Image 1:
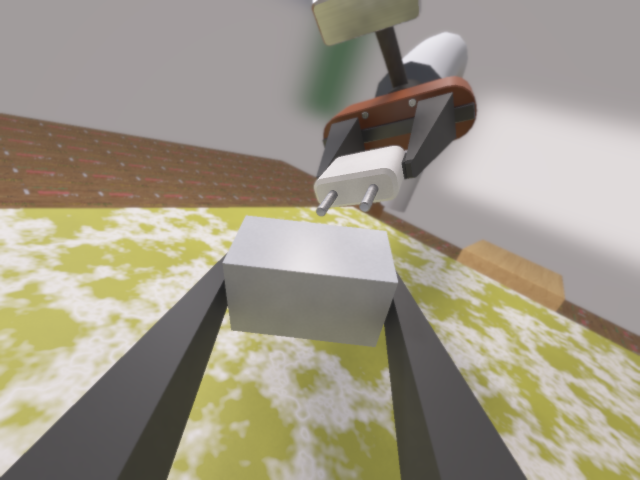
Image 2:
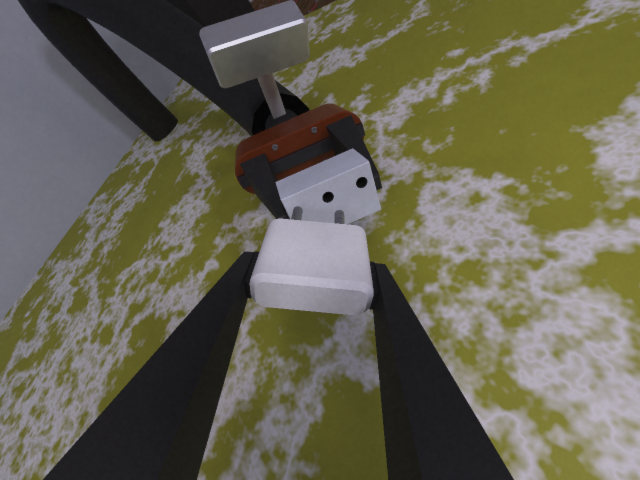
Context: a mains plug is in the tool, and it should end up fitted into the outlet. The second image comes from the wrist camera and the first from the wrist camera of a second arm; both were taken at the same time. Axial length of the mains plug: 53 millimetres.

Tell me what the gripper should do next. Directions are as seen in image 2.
Tilt the mains plug's rear end 16° right and 5° up in the image, pivoting on its tip. Roll it 23° counterclockwise, as seen from its rear end. Move the mains plug 18 mm right and 2 mm up in the image. Then slide it straight in.

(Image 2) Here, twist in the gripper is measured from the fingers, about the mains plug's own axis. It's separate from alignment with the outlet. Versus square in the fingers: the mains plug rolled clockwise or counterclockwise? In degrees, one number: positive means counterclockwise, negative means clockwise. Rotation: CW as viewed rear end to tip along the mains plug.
0
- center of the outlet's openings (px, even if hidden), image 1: (291, 241)
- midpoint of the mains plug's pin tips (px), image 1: (341, 210)
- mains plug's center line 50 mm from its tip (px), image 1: (367, 166)
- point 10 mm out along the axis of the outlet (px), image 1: (295, 226)
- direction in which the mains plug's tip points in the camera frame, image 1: [-0.36, 0.54, -0.76]
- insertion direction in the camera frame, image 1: [-0.07, 0.58, -0.81]
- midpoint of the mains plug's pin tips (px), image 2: (318, 211)
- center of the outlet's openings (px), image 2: (344, 189)
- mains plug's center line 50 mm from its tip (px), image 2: (311, 292)
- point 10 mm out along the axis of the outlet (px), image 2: (351, 197)
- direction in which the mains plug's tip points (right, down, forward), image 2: [0.07, -0.59, 0.81]
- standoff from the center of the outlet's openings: 18 mm
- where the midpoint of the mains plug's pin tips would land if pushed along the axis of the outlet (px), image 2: (310, 196)
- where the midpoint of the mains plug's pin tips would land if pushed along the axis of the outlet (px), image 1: (341, 236)
